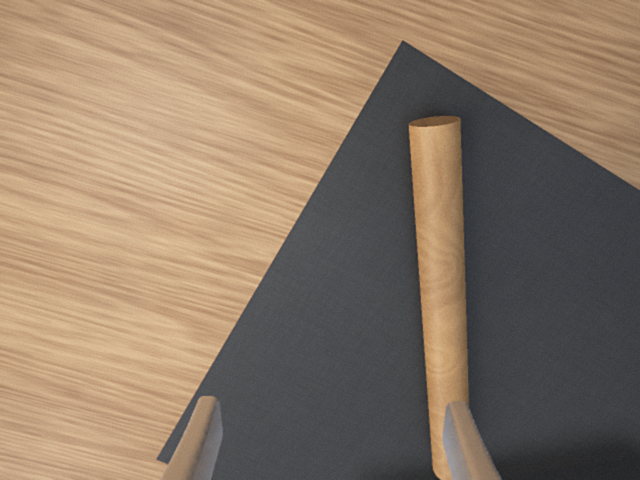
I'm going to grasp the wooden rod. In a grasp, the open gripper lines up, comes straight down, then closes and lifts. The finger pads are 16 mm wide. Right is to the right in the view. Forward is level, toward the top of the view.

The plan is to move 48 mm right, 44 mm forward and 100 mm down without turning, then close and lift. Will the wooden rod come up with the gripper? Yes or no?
No

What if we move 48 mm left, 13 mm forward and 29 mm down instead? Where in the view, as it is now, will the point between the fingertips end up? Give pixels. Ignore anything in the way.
(185, 320)

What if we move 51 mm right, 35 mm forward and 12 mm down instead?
(520, 288)

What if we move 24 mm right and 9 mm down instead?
(413, 398)

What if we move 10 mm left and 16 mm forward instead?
(296, 371)

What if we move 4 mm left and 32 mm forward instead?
(315, 321)

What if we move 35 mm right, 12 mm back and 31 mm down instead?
(435, 382)
